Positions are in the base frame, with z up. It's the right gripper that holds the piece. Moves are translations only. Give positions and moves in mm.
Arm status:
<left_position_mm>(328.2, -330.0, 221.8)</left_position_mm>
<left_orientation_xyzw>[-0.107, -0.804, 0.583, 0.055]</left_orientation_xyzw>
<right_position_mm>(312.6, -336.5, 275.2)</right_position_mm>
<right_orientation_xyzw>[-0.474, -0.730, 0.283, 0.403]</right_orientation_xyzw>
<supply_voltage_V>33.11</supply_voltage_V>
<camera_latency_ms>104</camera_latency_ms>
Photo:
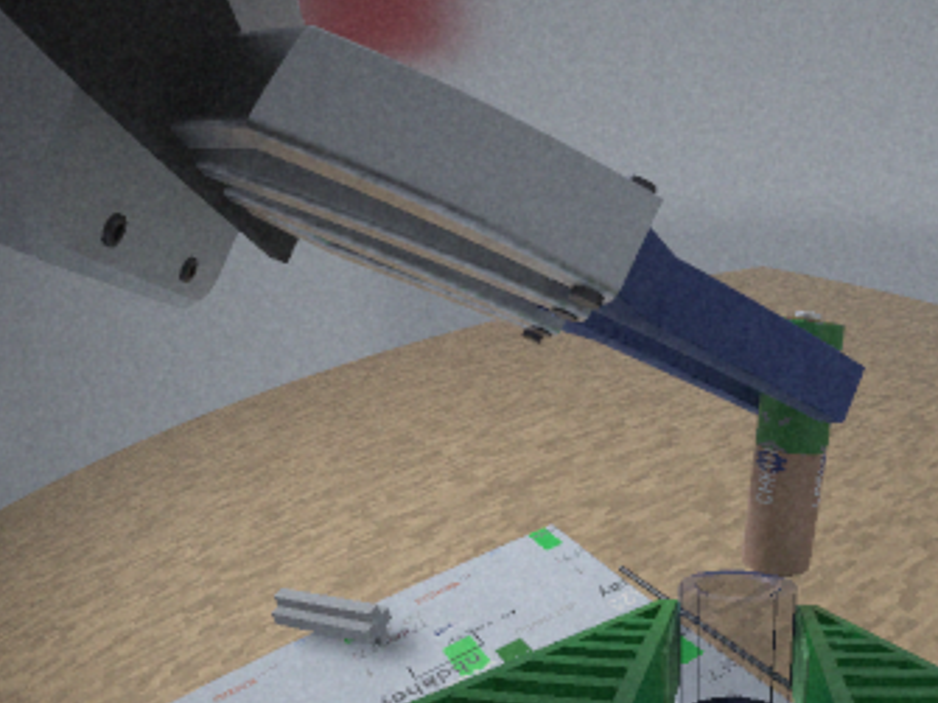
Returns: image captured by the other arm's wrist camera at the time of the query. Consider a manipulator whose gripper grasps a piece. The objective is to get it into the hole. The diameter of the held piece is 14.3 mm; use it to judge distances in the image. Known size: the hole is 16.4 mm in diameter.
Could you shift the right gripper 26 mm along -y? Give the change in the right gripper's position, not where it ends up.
(0.0, -26.0, 0.0)
